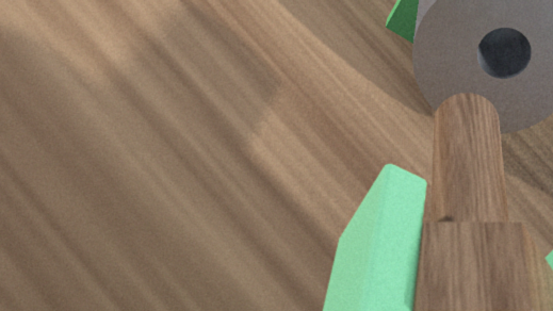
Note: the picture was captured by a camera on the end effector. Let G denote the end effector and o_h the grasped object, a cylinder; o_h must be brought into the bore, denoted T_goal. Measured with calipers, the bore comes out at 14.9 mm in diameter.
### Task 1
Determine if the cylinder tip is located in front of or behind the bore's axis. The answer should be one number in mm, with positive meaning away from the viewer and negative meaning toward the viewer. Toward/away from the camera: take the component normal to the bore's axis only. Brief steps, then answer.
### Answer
Leading end at (466, 122), bore at (504, 53)
Gap along the axis ≈ 42.6 mm
Pushed straight in, it lands at (467, 35)
Its miss has a component of 20.1 px toward the viewer
Scale that way ≈ 3.52 px/mm
Offset = 20.1 / 3.52 = 5.7 mm
So: -5.7

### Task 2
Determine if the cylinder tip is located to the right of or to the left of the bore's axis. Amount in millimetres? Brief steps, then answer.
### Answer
Leading end at (466, 122), bore at (504, 53)
Gap along the axis ≈ 42.6 mm
Pushed straight in, it lands at (467, 35)
Its miss has a component of 36.1 px to the left
Scale that way ≈ 3.69 px/mm
Offset = 36.1 / 3.69 = 9.8 mm
So: 9.8 mm left

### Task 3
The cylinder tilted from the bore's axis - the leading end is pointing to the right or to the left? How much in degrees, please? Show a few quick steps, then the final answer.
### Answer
Leading end at (466, 122)
50 mm back along its center line: (471, 274)
If it were straight, that would be at (464, 283)
The difference has a component of 7.3 px to the right
At about 5.86 px/mm, that's 7.3 / 5.86 = 1.2 mm
Its tail end leans asin(1.2 / 50) = 1° that way, so its leading end points to the left
So: 1° left

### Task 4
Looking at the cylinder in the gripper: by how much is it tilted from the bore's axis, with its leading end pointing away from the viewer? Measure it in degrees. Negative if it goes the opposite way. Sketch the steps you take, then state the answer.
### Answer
Leading end at (466, 122)
50 mm back along its center line: (471, 274)
If it were straight, that would be at (464, 283)
The difference has a component of 8.3 px toward the viewer
At about 4.11 px/mm, that's 8.3 / 4.11 = 2.0 mm
Its tail end leans asin(2.0 / 50) = 2° that way, so its leading end points away from the viewer
So: 2
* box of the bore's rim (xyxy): [477, 27, 531, 78]
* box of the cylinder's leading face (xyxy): [434, 93, 498, 150]
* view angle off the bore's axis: 27°
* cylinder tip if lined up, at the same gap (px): (510, 142)
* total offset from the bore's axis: 11.3 mm
